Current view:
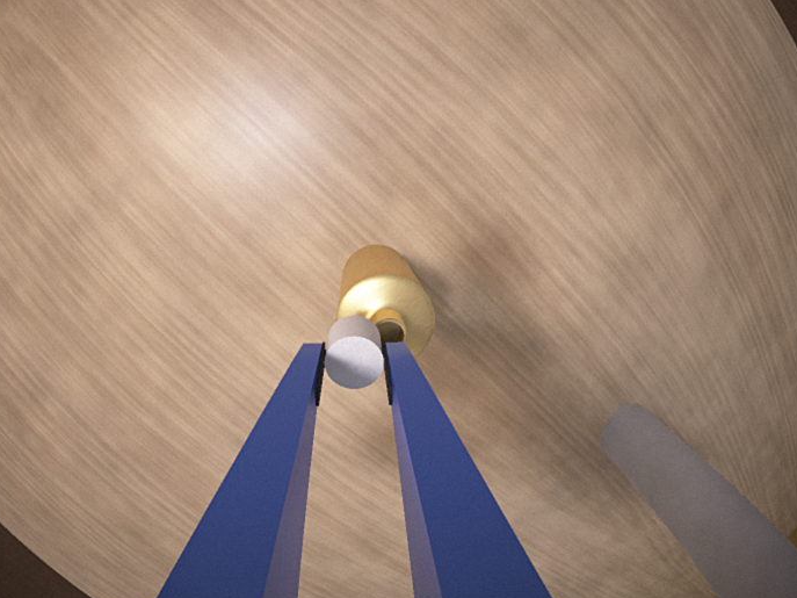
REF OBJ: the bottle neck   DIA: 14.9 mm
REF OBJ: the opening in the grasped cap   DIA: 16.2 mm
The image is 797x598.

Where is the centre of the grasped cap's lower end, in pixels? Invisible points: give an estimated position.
(354, 339)
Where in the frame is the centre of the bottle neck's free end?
(388, 336)
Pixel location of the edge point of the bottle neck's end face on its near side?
(387, 318)
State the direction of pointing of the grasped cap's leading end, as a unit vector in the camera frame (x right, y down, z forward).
[-0.03, -0.20, 0.98]
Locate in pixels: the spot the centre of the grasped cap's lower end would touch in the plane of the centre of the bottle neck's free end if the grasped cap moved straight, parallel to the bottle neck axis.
(354, 333)
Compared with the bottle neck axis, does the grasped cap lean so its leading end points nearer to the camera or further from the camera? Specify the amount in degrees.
2 degrees nearer
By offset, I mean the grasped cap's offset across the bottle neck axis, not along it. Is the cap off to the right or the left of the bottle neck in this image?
The left
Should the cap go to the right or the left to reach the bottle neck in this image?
The right
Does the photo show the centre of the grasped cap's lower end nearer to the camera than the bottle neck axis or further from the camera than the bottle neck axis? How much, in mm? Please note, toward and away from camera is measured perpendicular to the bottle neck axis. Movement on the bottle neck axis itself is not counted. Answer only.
3 mm nearer
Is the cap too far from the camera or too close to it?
Too close to the camera, by 3 mm.
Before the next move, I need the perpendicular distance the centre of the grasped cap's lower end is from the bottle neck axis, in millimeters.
14
